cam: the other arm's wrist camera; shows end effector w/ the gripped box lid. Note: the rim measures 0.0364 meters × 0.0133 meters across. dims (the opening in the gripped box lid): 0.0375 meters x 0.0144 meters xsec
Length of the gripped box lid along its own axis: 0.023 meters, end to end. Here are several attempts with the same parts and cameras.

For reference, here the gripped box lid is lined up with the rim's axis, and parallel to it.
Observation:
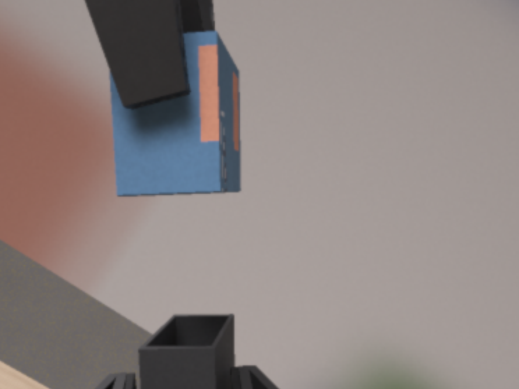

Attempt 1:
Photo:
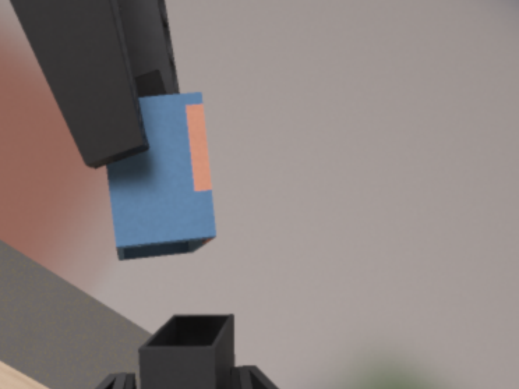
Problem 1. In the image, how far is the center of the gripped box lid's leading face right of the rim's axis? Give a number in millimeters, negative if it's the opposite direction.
-5.3

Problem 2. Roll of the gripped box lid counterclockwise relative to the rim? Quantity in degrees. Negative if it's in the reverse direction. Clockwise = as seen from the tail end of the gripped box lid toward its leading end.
+14
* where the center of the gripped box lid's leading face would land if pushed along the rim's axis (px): (164, 328)
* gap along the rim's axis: 15.1 mm
